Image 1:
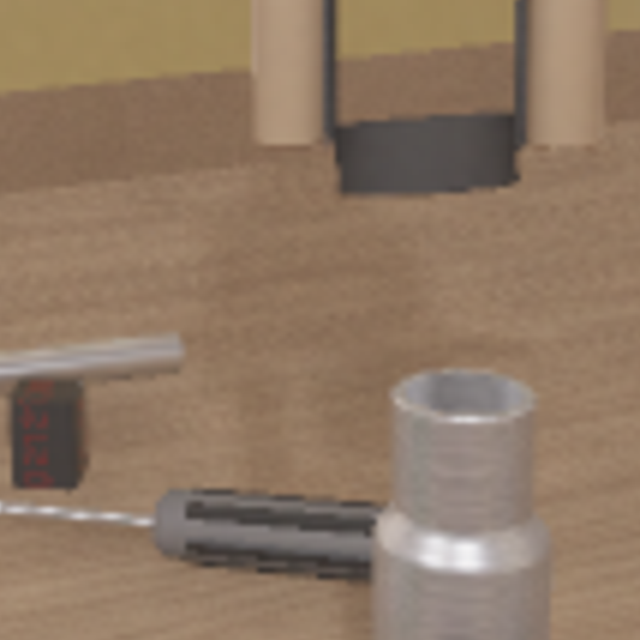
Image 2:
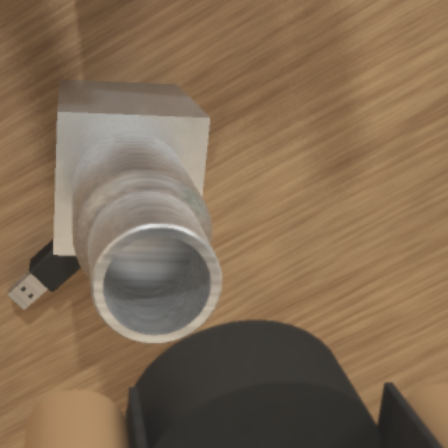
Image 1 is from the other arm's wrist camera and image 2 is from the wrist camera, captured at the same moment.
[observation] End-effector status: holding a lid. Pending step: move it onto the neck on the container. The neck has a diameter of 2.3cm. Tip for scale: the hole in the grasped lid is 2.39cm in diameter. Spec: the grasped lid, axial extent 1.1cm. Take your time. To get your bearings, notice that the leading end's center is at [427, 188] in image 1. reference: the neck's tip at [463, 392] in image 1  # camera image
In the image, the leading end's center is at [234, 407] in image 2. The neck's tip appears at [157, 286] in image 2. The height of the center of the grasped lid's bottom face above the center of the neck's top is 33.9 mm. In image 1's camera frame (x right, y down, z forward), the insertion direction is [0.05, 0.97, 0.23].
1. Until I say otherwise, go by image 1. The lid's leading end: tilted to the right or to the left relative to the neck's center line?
Right

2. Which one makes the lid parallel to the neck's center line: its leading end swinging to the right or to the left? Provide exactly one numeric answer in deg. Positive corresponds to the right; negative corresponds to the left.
-4

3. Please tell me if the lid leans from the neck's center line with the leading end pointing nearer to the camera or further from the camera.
Nearer

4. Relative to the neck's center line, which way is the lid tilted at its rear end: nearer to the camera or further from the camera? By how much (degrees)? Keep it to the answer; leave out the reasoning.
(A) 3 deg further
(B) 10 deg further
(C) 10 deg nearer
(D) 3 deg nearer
B

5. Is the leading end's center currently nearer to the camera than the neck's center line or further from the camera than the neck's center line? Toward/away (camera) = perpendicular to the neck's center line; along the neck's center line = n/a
Further

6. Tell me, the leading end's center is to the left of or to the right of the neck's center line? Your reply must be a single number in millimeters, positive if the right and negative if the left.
-6

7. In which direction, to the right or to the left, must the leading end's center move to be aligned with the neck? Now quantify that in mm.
6 mm right
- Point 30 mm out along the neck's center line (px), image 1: [466, 214]
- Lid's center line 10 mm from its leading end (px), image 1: [423, 125]
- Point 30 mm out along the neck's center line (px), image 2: [183, 381]
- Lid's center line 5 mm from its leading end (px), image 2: [245, 436]
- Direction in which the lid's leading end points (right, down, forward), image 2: [-0.11, -0.48, 0.87]
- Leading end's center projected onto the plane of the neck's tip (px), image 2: [191, 294]
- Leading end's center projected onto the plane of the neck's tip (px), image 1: [426, 388]

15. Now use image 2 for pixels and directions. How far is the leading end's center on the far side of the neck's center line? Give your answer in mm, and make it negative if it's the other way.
3
